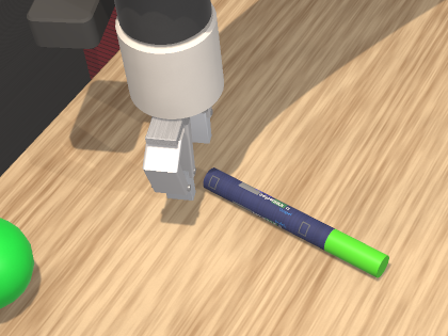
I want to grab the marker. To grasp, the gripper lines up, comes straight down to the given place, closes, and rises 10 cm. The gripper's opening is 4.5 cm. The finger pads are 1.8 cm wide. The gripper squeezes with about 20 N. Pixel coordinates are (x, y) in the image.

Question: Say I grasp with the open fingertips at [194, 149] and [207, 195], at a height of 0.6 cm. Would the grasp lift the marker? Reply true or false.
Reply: false
